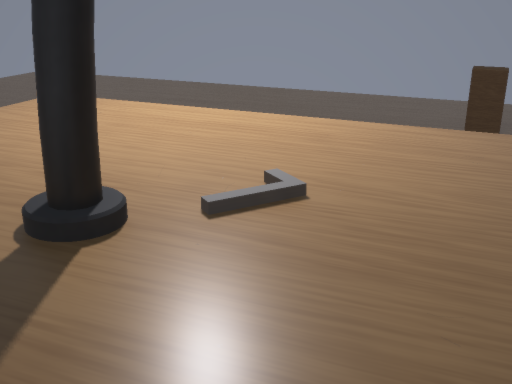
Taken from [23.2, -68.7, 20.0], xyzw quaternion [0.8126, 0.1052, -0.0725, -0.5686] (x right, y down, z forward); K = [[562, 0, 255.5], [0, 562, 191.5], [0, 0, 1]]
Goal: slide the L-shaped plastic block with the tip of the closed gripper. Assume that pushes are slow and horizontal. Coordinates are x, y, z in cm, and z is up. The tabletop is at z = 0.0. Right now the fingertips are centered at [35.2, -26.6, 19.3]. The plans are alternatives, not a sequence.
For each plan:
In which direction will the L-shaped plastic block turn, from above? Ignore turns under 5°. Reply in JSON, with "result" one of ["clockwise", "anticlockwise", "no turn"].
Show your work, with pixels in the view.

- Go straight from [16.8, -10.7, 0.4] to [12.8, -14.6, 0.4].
Center of mass: [262, 191]
Path: [334, 179] to [290, 187]
Looking along the push, its line passes 0.1 cm right of the center of mass.
That leaves almost no lever to turn it.
Answer: {"result": "no turn"}

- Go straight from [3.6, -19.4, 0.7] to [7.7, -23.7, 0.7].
Center of mass: [262, 191]
Path: [190, 193] to [215, 212]
Looking along the push, its line passes 6.6 cm right of the center of mass.
Pushing on the right turns it counterclockwise.
Answer: {"result": "anticlockwise"}

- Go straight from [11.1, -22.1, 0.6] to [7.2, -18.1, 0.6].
Center of mass: [262, 191]
Path: [255, 210] to [228, 192]
Looking along the push, its line passes 3.1 cm left of the center of mass.
Pushing on the left turns it clockwise.
Answer: {"result": "clockwise"}

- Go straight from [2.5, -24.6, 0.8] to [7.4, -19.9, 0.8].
Center of mass: [262, 191]
Path: [158, 209] to [225, 197]
The line of the push goes through the center of mass.
That leaves almost no lever to turn it.
Answer: {"result": "no turn"}
